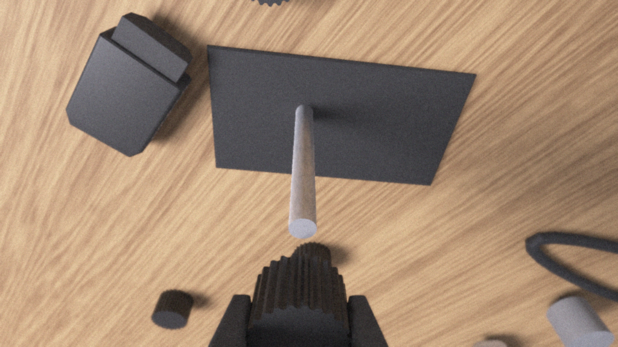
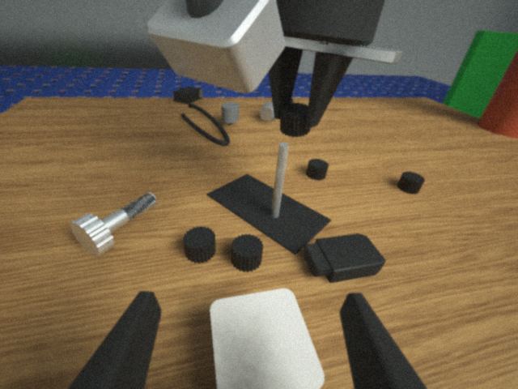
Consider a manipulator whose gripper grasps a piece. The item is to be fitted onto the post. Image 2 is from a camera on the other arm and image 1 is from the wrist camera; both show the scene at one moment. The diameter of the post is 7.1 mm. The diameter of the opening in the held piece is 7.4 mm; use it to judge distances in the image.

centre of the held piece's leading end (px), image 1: (300, 288)
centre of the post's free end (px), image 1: (302, 228)
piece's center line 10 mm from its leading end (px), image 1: (299, 322)
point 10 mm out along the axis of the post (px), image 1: (302, 261)
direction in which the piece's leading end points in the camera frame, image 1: [0.00, -0.43, 0.90]
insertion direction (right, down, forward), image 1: [-0.01, -0.59, 0.81]
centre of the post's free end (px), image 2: (284, 144)
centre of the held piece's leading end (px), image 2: (294, 129)
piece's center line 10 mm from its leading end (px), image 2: (295, 116)
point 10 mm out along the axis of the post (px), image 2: (285, 131)
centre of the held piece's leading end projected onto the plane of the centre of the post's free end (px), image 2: (293, 140)
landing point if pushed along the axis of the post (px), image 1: (300, 261)
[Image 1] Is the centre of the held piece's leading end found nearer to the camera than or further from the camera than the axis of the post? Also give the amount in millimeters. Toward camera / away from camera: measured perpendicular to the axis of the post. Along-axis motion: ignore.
12 mm further
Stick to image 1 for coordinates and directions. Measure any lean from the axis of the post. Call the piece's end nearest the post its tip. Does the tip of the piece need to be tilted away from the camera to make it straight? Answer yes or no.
no
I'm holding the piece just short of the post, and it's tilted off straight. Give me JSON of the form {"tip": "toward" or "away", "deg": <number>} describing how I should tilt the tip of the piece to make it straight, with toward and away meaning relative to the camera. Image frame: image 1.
{"tip": "toward", "deg": 10}
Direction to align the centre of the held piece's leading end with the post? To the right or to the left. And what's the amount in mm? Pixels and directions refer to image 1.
0 mm
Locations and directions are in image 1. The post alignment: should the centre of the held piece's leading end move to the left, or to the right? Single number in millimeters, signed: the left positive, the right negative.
0
